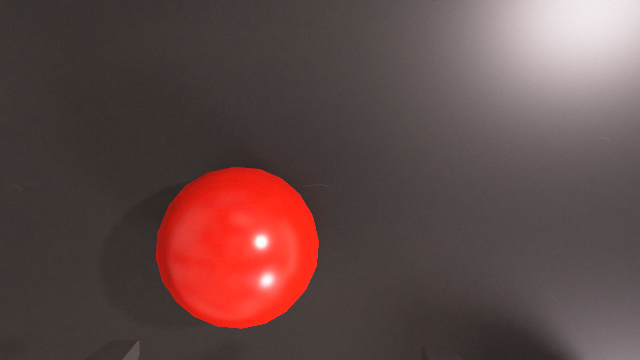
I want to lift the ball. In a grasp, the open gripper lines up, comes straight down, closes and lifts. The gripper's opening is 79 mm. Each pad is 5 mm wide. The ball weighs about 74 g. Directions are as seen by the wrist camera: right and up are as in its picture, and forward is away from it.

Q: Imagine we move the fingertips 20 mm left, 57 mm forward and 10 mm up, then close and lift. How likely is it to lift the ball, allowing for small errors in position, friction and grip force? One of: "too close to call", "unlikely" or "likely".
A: too close to call
